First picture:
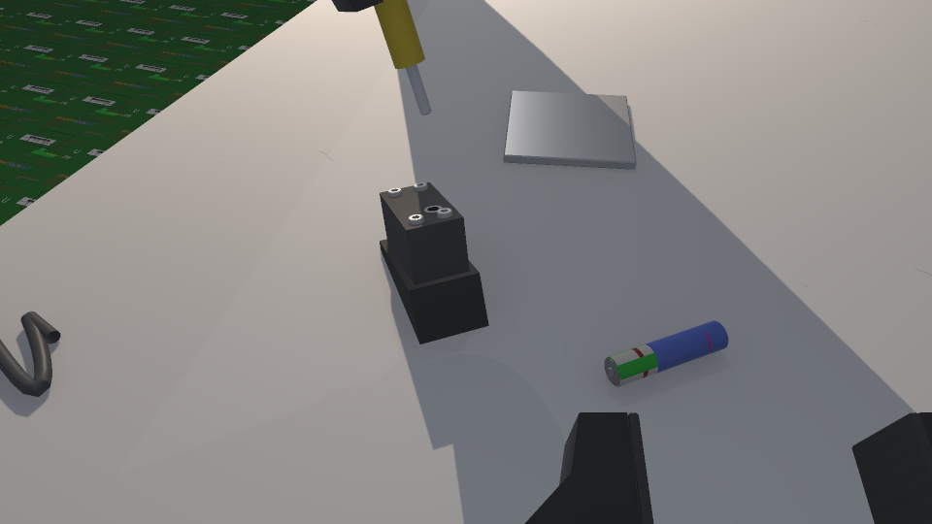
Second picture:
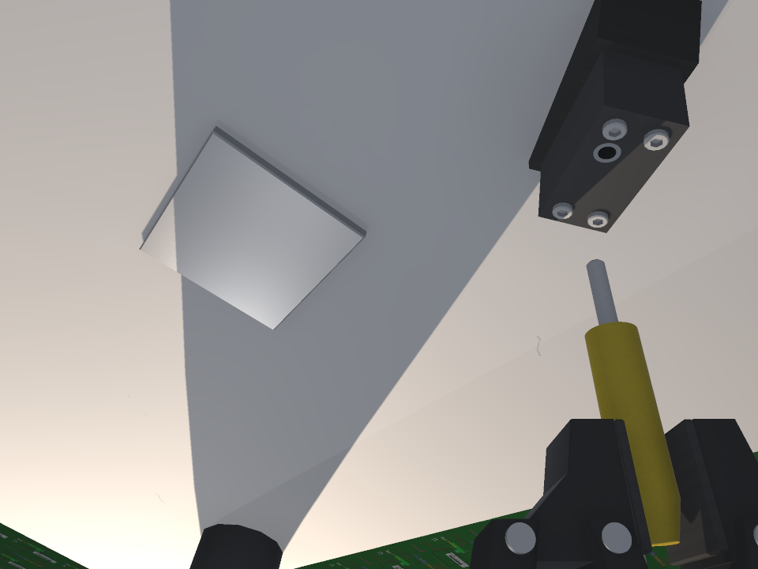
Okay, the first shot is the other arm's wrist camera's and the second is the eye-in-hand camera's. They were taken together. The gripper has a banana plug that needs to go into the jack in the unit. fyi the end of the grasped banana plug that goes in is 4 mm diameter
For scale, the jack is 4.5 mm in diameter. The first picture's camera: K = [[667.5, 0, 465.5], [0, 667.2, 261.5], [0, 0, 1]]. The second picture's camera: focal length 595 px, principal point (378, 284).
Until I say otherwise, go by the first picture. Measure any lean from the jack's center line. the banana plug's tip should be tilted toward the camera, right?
yes
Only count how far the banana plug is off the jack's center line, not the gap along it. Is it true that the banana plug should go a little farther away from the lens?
No
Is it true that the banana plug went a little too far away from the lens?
Yes
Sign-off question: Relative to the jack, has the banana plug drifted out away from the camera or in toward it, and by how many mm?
Out away from the camera, 2.6 mm
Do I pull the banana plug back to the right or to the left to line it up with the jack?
left
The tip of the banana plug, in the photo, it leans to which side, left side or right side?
right
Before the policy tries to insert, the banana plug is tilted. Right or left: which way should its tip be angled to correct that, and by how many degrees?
Left, 10.7 degrees
